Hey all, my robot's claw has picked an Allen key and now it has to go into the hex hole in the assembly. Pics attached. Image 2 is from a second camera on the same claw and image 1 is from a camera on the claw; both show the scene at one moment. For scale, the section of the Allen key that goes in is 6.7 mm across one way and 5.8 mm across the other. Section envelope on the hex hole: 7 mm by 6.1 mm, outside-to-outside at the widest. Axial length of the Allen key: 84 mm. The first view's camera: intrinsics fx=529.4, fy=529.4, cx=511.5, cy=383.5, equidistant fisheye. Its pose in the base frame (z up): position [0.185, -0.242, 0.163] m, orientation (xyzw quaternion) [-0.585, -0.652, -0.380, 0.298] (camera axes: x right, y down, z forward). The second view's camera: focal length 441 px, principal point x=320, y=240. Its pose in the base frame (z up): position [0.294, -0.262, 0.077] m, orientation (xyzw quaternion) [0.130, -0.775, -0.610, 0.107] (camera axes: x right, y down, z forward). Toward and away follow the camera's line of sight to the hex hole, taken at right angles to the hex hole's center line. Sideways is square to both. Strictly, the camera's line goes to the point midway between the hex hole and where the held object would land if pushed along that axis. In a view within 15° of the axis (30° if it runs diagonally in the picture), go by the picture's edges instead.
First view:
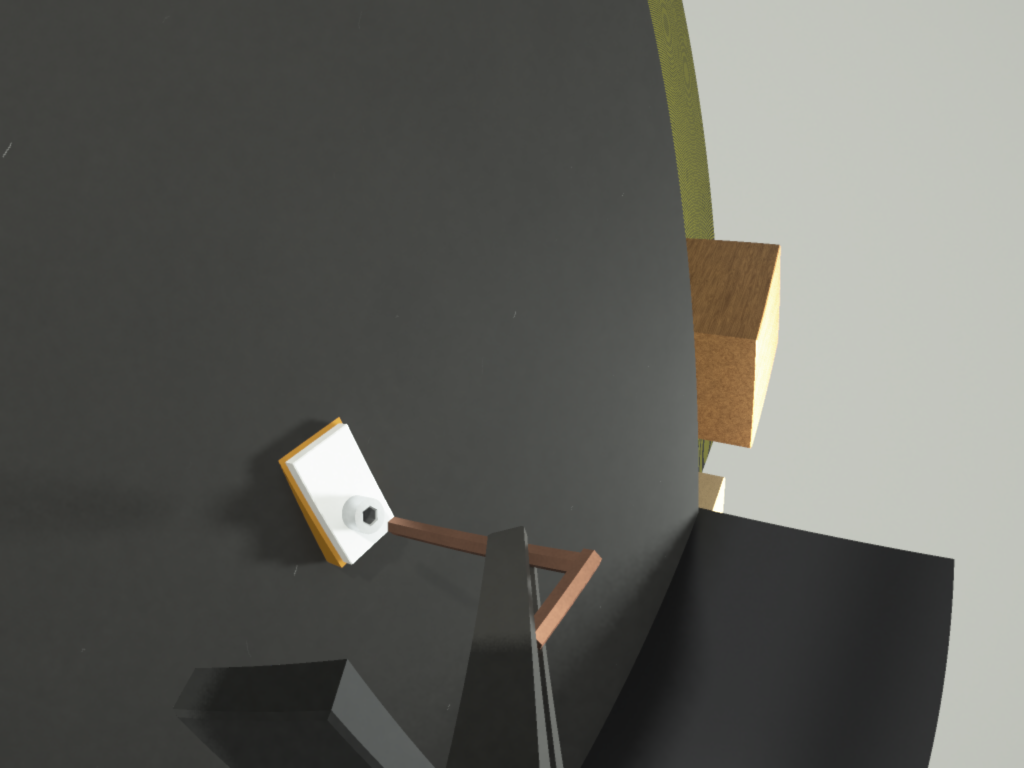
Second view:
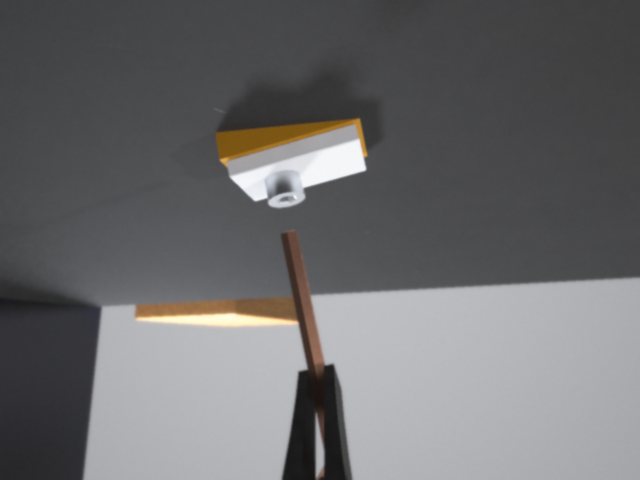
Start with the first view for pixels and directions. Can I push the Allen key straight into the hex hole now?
No. Turn the Allen key 2 degrees anticlockwise, as seen from its back end. Move the Allen key 1.4 mm toward the top of the picture and 1.2 mm nearer to the camera. Then guide it straight in.
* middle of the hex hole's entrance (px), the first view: x=370, y=516
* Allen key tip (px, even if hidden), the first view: x=393, y=525
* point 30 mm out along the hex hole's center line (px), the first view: x=422, y=528
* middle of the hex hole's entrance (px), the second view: x=286, y=199
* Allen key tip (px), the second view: x=288, y=233
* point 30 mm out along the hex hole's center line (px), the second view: x=302, y=275
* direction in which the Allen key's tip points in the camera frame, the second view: [-0.21, -0.94, 0.27]
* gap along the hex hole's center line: 13.1 mm
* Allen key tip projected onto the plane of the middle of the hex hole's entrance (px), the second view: x=282, y=200
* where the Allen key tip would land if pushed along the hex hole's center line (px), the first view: x=371, y=520
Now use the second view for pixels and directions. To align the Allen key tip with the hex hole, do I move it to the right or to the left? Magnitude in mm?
1.8 mm right
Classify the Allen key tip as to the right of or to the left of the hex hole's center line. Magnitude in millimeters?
1.8 mm left
